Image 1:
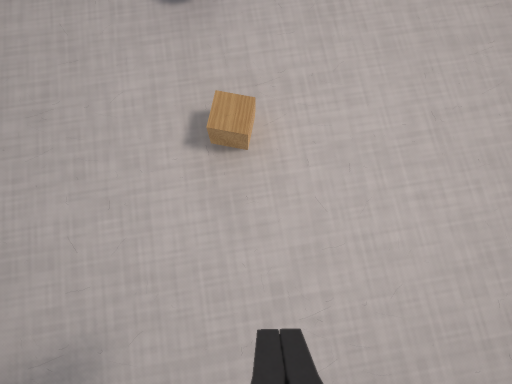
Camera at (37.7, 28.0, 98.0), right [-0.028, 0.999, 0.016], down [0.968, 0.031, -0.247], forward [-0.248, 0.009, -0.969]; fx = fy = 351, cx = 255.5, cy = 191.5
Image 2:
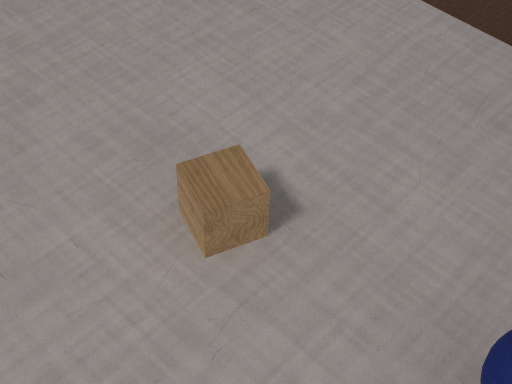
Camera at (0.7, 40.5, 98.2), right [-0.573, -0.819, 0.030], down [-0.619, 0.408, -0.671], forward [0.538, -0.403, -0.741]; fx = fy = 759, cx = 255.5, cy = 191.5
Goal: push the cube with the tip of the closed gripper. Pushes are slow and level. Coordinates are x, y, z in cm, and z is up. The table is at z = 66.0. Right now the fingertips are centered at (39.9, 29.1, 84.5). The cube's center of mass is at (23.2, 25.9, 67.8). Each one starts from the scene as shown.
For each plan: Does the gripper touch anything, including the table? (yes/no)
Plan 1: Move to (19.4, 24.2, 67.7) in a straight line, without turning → yes
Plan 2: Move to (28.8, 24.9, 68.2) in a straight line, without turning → no
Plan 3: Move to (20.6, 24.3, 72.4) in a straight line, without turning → no
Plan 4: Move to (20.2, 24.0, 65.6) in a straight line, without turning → yes
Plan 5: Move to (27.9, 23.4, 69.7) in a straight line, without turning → no
